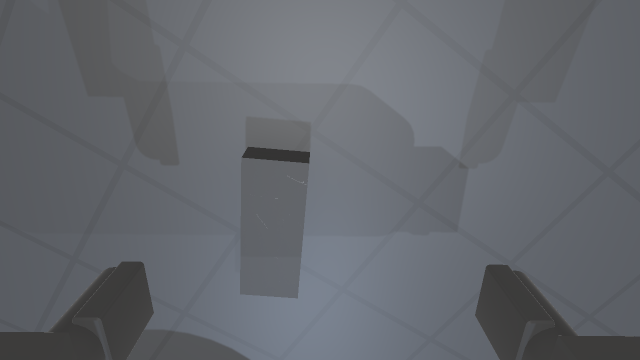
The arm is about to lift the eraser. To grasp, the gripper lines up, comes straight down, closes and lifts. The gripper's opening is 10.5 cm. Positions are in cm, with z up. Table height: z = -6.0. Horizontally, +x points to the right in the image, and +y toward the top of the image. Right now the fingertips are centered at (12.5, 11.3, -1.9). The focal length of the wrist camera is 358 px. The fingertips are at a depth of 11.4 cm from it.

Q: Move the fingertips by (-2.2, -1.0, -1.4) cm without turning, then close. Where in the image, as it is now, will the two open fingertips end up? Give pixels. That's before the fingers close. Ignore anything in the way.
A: (110, 284) and (398, 286)

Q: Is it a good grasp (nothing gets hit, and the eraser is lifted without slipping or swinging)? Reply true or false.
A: false

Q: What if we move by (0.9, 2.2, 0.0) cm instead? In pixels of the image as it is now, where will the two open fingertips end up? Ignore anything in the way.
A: (165, 227) and (521, 230)

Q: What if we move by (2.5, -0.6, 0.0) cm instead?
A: (231, 302) and (554, 305)

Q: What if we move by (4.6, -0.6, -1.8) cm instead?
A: (297, 270) and (579, 272)

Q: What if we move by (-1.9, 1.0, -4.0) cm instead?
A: (140, 204) and (397, 206)

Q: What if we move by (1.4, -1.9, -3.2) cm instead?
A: (223, 274) and (473, 276)

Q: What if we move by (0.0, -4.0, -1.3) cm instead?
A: (183, 348) and (448, 350)
